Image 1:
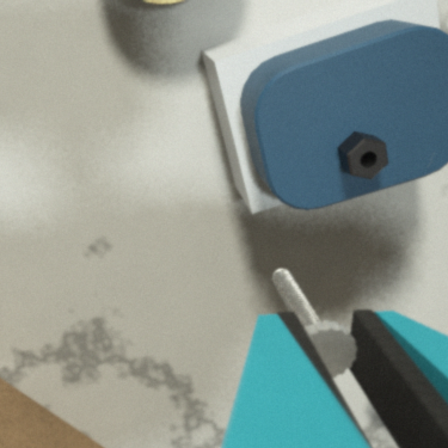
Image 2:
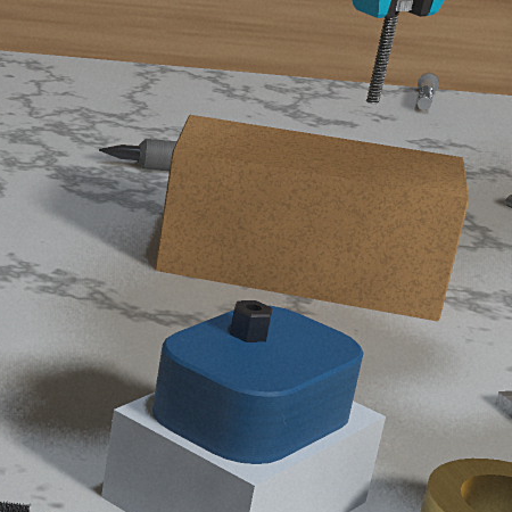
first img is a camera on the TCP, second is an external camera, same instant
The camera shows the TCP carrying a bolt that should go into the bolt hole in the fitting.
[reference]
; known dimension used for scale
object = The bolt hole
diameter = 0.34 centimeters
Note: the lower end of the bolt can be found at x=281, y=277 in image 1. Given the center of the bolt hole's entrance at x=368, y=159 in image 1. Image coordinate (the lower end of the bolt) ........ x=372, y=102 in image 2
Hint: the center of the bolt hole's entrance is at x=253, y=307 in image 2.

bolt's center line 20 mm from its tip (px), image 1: x=319, y=341
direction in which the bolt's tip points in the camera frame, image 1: [0.00, -0.42, 0.91]
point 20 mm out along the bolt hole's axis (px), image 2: x=269, y=222
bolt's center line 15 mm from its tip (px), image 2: x=387, y=34
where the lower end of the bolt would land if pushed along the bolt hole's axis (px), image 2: x=335, y=281
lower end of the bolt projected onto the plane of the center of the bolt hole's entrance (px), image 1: x=231, y=191
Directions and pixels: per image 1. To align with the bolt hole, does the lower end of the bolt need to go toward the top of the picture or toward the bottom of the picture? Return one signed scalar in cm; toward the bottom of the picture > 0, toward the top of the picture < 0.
-0.7
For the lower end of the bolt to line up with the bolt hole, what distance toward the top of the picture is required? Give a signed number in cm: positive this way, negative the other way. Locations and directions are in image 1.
0.7
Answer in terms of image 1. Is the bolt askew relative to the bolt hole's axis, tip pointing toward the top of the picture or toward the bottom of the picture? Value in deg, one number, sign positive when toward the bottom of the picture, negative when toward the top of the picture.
1
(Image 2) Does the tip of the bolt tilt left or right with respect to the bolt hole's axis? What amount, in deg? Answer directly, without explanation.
left, 1°
